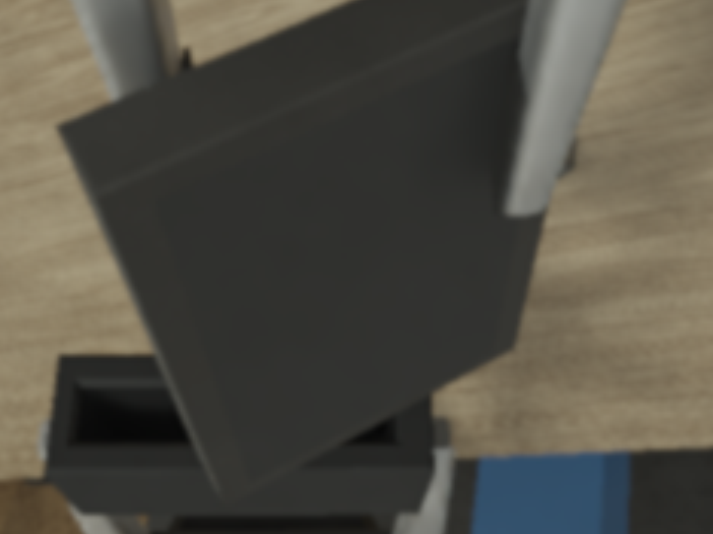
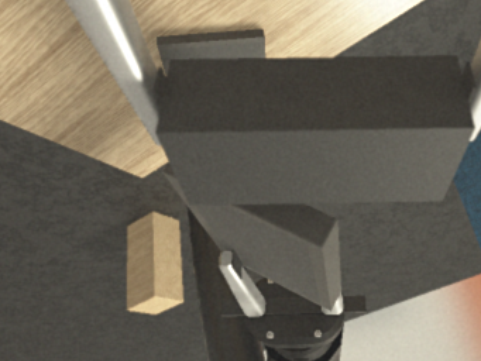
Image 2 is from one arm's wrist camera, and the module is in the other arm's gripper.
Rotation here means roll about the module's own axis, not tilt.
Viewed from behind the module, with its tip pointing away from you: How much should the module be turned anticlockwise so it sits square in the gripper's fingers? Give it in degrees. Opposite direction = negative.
-29
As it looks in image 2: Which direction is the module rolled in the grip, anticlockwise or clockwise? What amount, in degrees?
Clockwise, 29°
